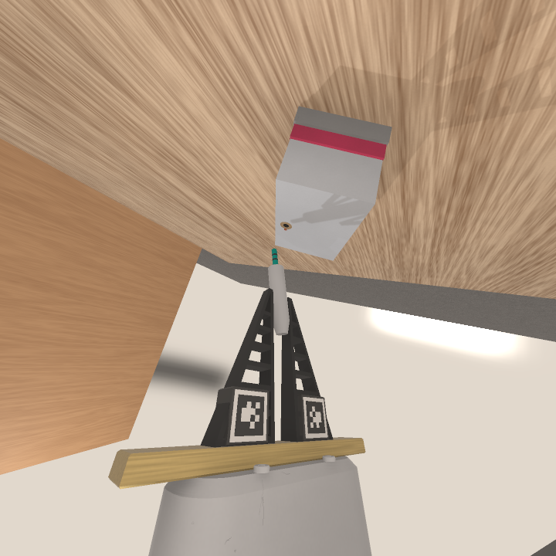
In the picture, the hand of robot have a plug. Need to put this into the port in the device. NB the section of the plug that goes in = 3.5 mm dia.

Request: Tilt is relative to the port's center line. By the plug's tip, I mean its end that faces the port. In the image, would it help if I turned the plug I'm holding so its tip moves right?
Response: Yes
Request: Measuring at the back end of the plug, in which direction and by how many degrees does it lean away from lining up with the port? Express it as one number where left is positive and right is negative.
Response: -19°
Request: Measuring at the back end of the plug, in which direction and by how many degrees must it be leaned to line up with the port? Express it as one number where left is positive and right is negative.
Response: +19°
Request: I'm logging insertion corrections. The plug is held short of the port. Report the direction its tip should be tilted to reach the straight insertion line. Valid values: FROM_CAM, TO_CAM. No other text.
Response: TO_CAM
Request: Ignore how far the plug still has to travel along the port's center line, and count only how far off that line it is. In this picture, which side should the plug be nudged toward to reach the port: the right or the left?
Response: It should be nudged toward the right.
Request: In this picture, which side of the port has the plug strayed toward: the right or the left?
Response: It has strayed toward the left.
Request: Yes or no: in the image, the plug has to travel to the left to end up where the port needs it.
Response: No
